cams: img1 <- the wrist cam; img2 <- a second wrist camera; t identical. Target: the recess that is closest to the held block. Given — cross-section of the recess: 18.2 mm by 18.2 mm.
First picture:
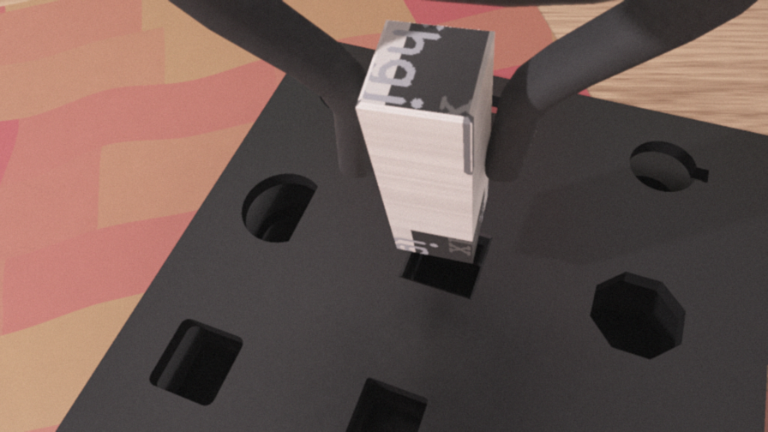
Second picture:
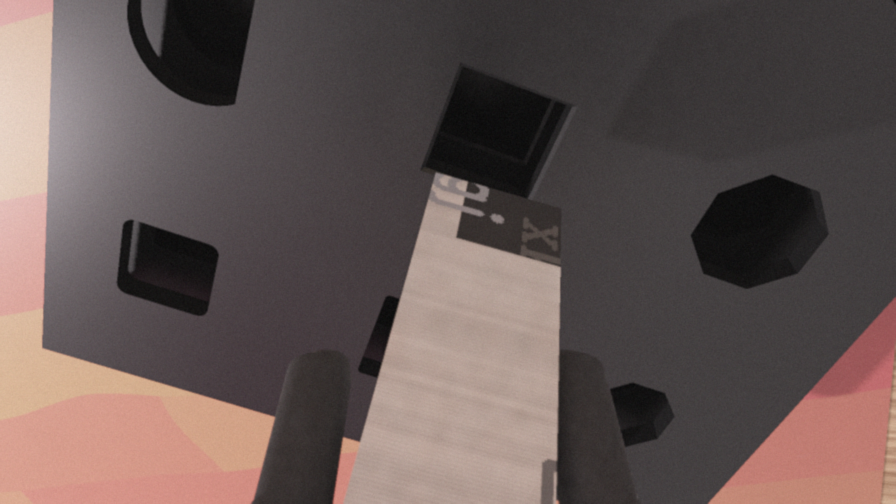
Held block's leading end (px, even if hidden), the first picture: [442, 222]
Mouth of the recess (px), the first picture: [446, 256]
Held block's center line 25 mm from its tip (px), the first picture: [436, 165]
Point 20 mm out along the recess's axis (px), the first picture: [448, 214]
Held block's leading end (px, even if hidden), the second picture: [481, 236]
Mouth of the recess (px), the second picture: [496, 139]
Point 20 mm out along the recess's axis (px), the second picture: [494, 198]
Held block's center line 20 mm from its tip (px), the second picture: [464, 343]
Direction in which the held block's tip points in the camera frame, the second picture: [0.14, -0.63, 0.77]
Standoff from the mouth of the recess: 23.1 mm
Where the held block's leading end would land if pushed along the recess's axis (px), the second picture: [485, 163]
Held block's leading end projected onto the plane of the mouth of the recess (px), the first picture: [440, 270]
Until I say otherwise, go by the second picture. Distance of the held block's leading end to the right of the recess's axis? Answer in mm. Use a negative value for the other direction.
-1.5
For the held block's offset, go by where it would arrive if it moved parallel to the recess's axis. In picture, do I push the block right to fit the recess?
Yes
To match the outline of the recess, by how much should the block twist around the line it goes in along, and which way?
Clockwise, 5°.
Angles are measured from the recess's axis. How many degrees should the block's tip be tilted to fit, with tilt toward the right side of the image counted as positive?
-4°
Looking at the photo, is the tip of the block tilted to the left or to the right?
To the right.
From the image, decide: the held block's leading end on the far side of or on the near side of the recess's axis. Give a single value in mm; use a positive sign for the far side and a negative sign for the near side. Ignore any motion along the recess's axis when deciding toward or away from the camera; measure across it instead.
4.2
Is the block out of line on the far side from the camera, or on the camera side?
On the far side from the camera, 4.2 mm.
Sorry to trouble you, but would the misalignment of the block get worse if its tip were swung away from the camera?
No
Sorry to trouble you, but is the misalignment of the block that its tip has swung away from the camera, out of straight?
No
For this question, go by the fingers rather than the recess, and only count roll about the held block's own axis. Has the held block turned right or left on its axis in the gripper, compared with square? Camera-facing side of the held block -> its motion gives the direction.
Right
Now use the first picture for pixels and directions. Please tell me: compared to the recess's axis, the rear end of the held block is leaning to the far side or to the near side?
Near side
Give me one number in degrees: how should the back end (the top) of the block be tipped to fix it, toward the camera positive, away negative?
-7°
